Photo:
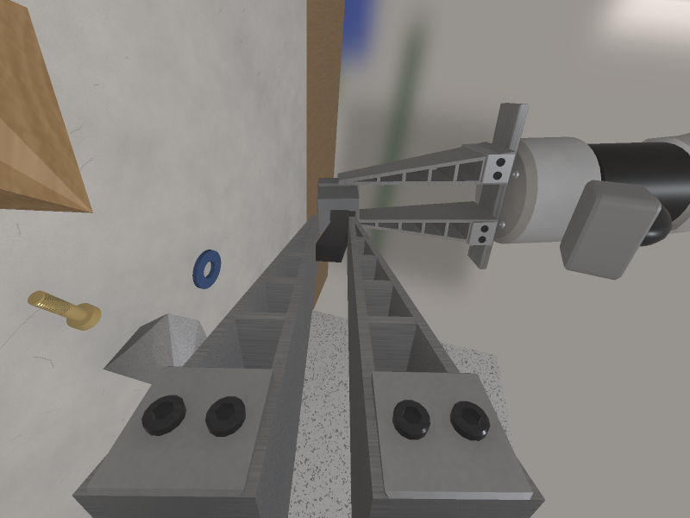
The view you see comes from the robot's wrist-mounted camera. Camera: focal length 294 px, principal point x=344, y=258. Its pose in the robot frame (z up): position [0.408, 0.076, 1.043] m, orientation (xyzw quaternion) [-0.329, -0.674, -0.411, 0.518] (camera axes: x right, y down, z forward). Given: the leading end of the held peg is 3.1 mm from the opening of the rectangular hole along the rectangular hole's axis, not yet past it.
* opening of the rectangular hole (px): x=338, y=216
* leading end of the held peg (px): x=346, y=216
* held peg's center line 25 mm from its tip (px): x=341, y=227
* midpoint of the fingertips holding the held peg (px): x=333, y=234
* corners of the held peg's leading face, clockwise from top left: x=338, y=210, x=355, y=211, x=355, y=222, x=338, y=221
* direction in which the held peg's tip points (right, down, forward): [0.12, -0.36, 0.92]
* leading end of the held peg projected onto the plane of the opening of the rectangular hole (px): x=346, y=214
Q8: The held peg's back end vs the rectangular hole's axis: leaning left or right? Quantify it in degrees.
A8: 7° left
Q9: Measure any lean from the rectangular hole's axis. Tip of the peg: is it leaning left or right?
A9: Right.
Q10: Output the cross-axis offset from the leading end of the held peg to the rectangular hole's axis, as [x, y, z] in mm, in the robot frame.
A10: [1.8, 0.8, -4.7]
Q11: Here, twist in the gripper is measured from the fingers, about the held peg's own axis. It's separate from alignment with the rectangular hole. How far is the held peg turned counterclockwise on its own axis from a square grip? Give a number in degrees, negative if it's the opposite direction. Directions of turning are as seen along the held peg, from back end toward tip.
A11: 1
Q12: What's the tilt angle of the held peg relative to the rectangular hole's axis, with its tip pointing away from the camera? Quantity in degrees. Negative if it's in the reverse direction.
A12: 9
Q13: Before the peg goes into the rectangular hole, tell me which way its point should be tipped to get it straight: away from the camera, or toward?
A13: Toward
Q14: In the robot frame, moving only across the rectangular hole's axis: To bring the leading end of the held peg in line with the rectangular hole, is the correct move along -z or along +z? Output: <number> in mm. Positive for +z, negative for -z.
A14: -4.7
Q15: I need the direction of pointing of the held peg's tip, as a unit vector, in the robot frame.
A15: [-0.74, 0.67, -0.08]
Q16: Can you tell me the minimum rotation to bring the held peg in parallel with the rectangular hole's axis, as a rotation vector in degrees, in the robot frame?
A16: [-6, -6, 7]
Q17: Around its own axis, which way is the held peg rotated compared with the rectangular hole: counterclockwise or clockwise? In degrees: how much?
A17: 2° clockwise
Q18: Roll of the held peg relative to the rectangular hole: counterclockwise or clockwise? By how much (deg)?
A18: 2° clockwise
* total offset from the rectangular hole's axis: 5.1 mm
